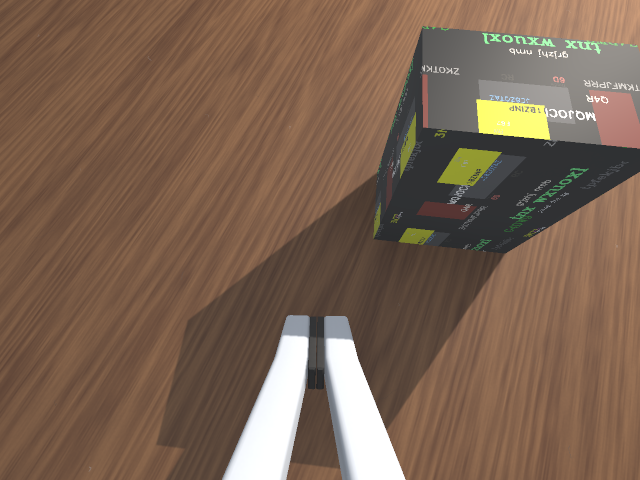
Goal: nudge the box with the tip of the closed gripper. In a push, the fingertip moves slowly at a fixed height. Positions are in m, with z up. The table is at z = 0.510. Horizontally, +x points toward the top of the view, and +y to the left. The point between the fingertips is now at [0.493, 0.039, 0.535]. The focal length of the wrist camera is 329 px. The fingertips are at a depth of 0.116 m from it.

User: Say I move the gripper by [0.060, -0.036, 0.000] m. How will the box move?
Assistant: It slides, and turns clockwise by about 25° (seen from above).

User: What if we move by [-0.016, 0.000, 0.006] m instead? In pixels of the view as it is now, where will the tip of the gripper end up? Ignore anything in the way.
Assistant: [316, 376]
